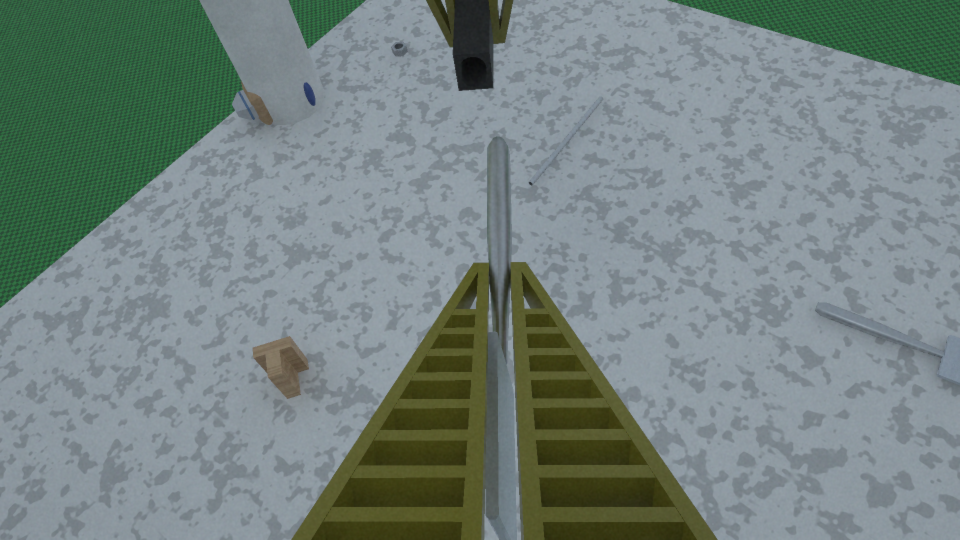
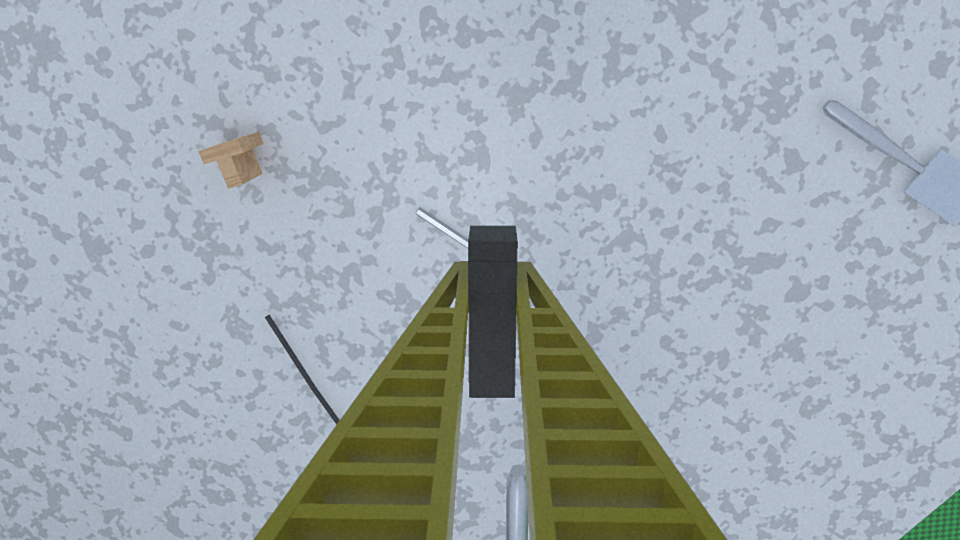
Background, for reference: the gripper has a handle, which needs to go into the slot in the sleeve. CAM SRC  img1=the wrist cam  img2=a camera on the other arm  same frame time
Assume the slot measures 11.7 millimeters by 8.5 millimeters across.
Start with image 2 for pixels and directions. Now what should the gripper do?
Roll the handle 3° clockwise, as seen from its rear end. Shift the handle 7.4 mm to the left and 4.2 mm toward the viewer. Then slide it straight in.
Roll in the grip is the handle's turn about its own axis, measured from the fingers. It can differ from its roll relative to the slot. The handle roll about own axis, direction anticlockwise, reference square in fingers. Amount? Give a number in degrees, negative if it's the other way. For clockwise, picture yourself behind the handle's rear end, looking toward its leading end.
7
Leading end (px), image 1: x=498, y=143
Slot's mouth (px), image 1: x=473, y=72
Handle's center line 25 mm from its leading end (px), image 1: x=499, y=207
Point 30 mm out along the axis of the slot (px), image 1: x=472, y=138
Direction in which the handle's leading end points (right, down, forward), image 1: [0.01, -0.82, 0.57]
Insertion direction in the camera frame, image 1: [0.01, -0.82, 0.57]
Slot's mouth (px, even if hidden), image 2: x=491, y=384
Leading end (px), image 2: x=518, y=470
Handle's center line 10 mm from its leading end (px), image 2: x=517, y=500
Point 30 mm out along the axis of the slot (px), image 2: x=491, y=482
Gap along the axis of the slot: 28.8 mm
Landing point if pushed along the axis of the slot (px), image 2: x=520, y=377
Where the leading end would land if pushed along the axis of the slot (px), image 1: x=497, y=80
